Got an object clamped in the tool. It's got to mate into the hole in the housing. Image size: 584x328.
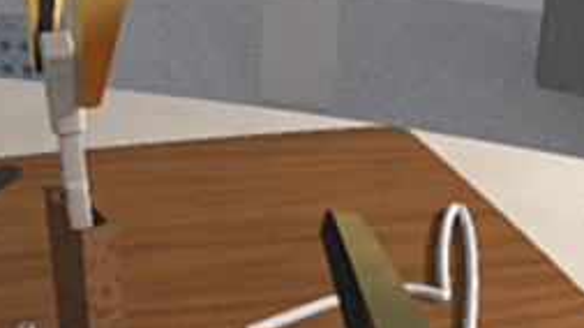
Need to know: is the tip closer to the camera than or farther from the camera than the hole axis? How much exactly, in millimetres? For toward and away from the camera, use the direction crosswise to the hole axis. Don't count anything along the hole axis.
closer, 2.2 mm
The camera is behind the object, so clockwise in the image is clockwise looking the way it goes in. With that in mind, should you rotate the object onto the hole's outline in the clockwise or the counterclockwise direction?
Rotate it in the counterclockwise direction.
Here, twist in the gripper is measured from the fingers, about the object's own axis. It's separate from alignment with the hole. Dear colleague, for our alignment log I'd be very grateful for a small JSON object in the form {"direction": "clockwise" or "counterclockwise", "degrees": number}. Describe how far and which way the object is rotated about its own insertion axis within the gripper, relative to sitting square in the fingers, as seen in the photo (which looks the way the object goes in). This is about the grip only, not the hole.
{"direction": "clockwise", "degrees": 16}
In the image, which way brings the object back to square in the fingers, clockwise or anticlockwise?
anticlockwise
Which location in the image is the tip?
[77, 207]
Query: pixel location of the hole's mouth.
[79, 204]
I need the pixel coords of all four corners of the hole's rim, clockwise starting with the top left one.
[52, 187], [73, 183], [109, 223], [86, 228]
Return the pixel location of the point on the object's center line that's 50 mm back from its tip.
[56, 47]
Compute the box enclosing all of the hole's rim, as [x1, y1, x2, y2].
[52, 183, 109, 228]
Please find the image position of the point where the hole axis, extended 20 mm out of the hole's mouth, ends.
[74, 143]
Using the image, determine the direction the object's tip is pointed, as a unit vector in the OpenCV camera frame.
[0.10, 0.86, 0.50]
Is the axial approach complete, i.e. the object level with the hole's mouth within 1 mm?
yes
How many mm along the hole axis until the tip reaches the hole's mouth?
0.3 mm
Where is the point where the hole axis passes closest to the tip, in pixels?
[79, 203]
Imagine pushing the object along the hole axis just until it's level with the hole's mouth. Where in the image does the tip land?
[77, 208]
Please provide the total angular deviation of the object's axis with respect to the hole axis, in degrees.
3°
